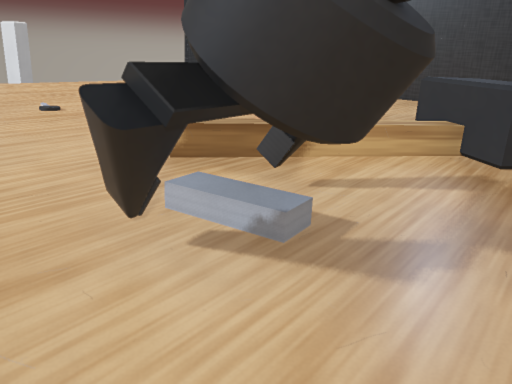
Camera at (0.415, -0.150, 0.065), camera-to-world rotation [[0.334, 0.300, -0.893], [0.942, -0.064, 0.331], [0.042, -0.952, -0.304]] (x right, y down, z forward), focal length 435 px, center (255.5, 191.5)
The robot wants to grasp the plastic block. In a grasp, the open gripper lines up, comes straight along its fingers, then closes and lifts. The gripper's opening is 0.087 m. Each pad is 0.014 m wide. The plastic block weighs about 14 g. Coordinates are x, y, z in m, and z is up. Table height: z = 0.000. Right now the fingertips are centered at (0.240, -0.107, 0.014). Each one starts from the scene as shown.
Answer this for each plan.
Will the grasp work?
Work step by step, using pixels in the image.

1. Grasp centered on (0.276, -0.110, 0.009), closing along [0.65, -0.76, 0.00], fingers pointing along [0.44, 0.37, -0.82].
Open fingertips: (134, 263) and (280, 188)
Their height above the table: 0.009 m
Way in: clear.
The fingers overlap it by 0.008 m from their tips.
Width at the pads: 0.022 m
Once gripped, the pads press on it about 5° from head-on.
Weight: about 14 g
Center of mass: (235, 202)
The pads can hold that.
Answer: Yes

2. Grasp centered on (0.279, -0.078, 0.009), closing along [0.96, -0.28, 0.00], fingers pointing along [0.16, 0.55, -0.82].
Open fingertips: (293, 181) and (337, 268)
Their height above the table: 0.009 m
Way in: clear.
The fingers overlap it by 0.009 m from their tips.
They meet a corner or a slope.
That's too steep for friction to hold.
Answer: No

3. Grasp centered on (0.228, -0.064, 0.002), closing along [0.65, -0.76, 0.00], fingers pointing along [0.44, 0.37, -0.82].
Open fingertips: (241, 213) and (321, 170)
Their height above the table: 0.002 m
Way in: a finger hits the plastic block at (210, 185).
Answer: No

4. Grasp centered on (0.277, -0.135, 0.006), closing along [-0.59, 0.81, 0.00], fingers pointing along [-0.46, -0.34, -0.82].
Open fingertips: (30, 282) and (233, 200)
Their height above the table: 0.006 m
Way in: a finger hits the plastic block at (258, 194).
Answer: No

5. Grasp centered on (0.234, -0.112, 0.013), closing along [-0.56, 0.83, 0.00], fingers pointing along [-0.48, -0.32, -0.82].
Open fingertips: (109, 197) and (254, 158)
Their height above the table: 0.013 m
Way in: clear.
The fingers overlap it by 0.003 m from their tips.
Width at the pads: 0.021 m
Once gripped, the pads press on it head-on.
Weight: about 14 g
Center of mass: (235, 202)
The pads can hold that.
Answer: Yes
